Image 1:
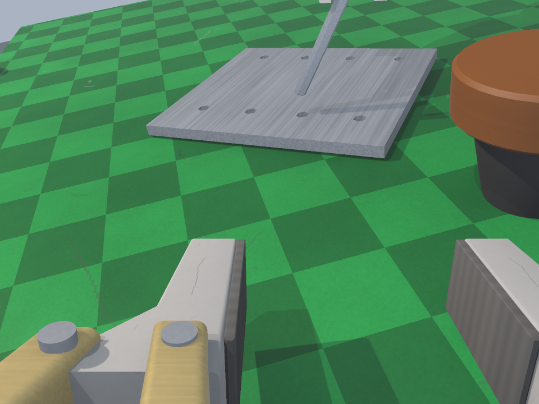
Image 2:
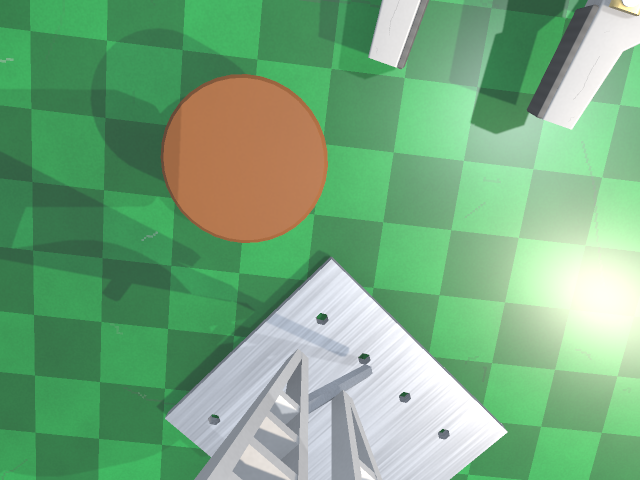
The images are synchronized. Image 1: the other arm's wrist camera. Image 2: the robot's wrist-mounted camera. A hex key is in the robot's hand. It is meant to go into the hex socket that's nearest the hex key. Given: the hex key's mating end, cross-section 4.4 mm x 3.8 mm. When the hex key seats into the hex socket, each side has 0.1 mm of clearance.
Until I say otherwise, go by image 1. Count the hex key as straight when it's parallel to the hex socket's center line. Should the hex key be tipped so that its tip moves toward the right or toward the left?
Its tip should move toward the right.

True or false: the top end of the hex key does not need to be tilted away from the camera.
False

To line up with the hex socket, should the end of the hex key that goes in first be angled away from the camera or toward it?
toward

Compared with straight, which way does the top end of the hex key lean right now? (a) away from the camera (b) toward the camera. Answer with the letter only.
b
